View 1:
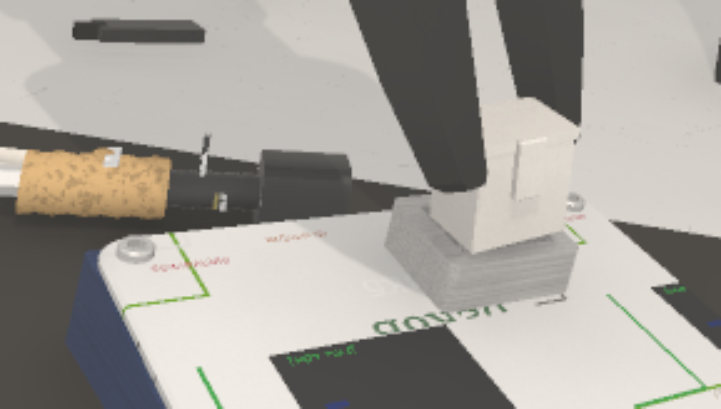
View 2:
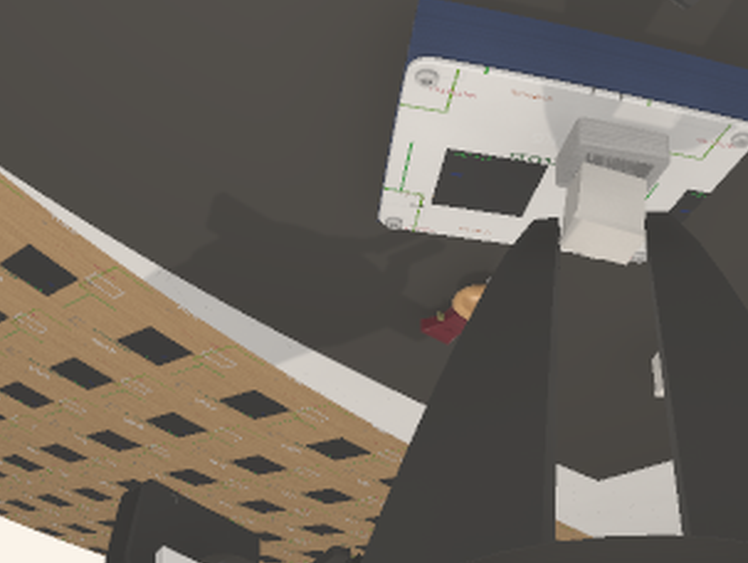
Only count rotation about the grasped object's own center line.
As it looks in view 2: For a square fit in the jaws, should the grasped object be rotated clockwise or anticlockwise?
anticlockwise

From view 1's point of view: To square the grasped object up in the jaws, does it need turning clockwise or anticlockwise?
anticlockwise
